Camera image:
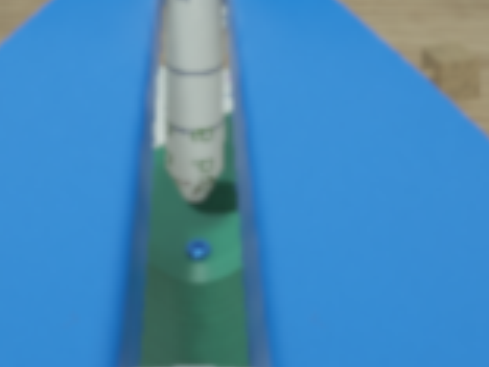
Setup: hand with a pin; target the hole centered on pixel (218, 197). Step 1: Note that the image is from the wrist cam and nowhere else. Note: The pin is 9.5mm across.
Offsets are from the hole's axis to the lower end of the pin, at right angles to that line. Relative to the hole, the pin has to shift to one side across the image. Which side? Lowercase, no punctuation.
right

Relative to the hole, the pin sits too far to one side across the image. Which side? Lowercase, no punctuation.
left

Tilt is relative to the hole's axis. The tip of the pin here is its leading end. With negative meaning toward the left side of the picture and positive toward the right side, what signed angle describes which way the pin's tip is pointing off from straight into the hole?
-2°

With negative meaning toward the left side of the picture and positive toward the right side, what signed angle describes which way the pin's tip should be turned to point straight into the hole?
+2°

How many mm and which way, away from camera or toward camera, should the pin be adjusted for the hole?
13 mm away from the camera.

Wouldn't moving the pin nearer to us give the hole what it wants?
No

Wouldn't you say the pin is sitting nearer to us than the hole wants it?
Yes
